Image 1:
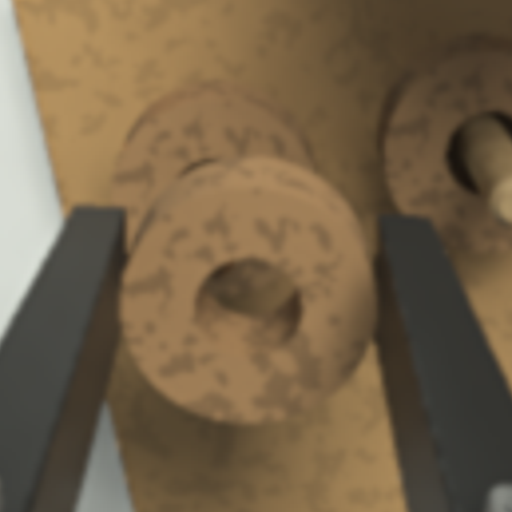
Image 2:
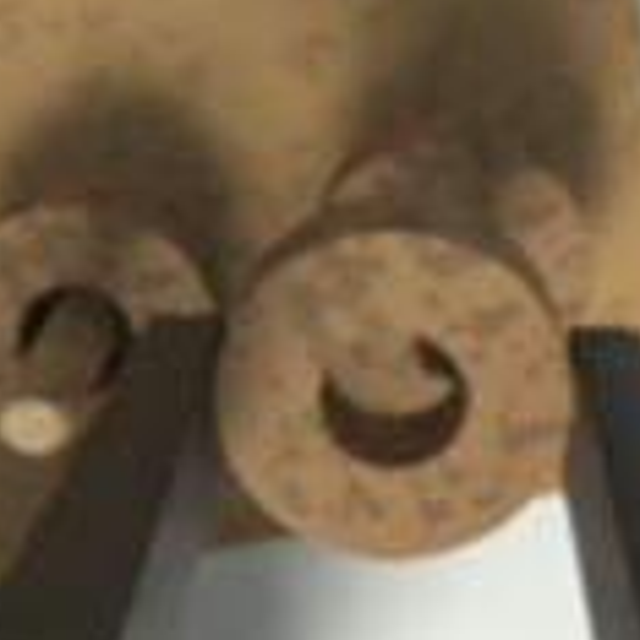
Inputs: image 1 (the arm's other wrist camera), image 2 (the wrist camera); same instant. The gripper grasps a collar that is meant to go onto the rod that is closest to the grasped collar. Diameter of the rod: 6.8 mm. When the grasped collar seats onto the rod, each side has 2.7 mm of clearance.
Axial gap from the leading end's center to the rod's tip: 1.3 mm
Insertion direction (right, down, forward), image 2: [0.01, -0.26, 0.97]
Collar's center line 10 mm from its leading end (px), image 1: x=248, y=304
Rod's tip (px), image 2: x=453, y=353
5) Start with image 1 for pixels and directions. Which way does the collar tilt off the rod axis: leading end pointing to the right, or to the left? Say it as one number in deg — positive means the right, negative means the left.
0
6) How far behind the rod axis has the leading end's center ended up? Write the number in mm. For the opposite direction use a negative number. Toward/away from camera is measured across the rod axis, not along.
+0.5
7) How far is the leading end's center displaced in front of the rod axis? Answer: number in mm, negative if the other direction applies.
-0.5
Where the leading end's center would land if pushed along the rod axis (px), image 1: x=249, y=264
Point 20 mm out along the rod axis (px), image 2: x=459, y=450
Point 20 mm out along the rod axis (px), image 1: x=199, y=332
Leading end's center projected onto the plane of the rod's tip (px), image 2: x=395, y=343
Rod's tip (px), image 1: x=207, y=257
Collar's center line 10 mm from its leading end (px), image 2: x=393, y=395
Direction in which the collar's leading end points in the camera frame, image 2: [0.01, -0.26, 0.97]
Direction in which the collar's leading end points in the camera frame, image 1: [0.01, -0.26, 0.97]
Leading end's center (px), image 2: x=395, y=349
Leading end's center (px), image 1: x=249, y=268
